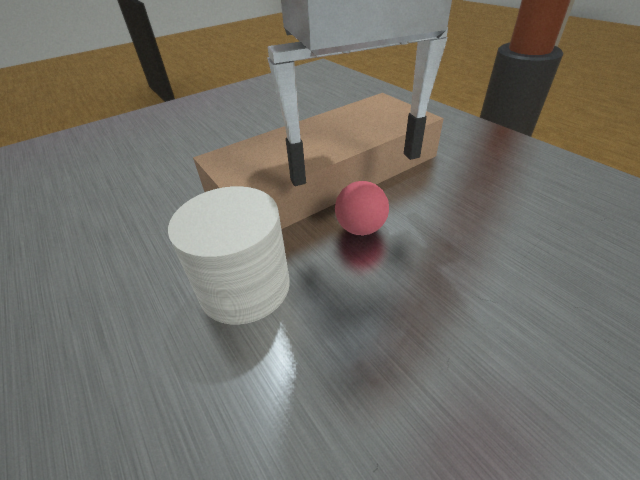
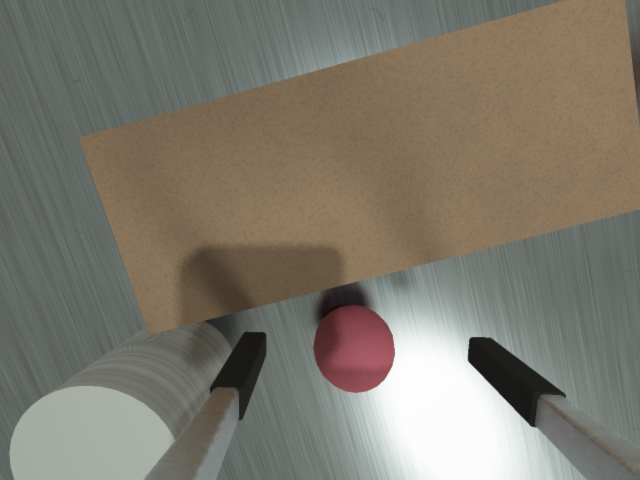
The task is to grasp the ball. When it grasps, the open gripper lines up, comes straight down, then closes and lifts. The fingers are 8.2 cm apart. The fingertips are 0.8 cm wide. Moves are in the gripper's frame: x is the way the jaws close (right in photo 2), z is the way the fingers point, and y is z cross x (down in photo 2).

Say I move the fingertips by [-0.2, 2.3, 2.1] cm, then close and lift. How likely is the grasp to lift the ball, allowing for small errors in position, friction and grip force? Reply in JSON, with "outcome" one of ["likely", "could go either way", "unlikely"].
{"outcome": "could go either way"}
